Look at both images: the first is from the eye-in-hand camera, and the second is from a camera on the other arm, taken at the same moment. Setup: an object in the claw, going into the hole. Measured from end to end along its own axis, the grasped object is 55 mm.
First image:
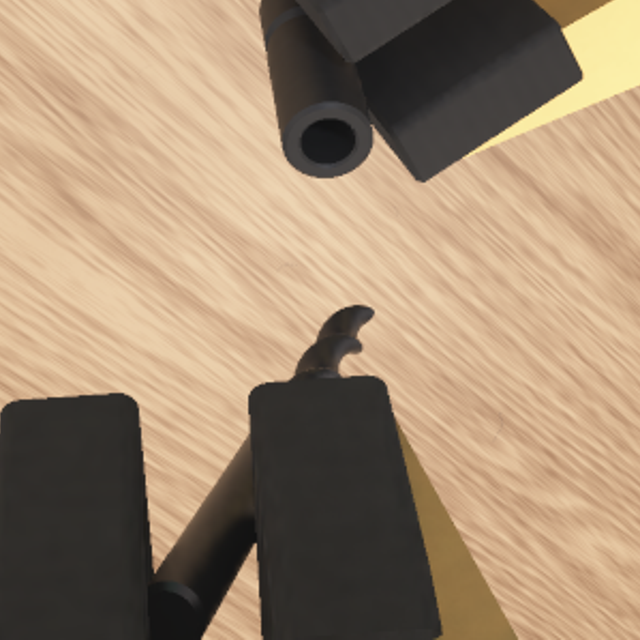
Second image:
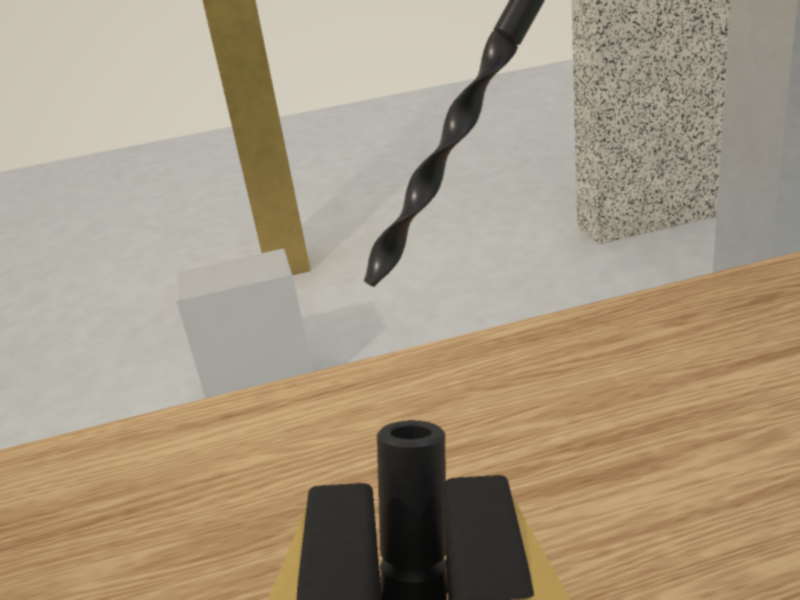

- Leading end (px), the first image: (354, 318)
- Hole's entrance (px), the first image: (328, 143)
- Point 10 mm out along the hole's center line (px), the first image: (343, 216)
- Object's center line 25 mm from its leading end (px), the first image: (292, 419)
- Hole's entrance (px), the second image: (410, 430)
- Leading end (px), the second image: (369, 283)
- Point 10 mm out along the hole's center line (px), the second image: (409, 345)
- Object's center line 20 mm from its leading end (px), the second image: (458, 123)
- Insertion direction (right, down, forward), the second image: [0.02, 0.98, 0.19]
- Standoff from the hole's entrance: 16.6 mm
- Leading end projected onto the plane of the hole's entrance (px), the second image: (373, 425)
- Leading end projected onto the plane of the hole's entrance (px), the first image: (327, 189)

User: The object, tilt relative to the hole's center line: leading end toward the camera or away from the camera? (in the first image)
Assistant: Away

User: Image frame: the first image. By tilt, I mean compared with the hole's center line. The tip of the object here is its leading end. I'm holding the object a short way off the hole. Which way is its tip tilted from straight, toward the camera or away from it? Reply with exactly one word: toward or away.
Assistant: away

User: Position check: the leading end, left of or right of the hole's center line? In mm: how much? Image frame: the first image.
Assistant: 0.8 mm left

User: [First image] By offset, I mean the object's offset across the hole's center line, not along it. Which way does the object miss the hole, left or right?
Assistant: left

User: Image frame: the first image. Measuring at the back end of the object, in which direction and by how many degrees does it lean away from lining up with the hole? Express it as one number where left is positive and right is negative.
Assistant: +12°

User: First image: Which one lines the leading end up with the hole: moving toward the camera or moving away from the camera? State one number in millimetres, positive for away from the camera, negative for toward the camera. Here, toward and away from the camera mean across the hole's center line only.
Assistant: -4.7

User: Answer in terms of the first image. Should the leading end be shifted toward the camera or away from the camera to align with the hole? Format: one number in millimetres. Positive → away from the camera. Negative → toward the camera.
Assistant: -4.7
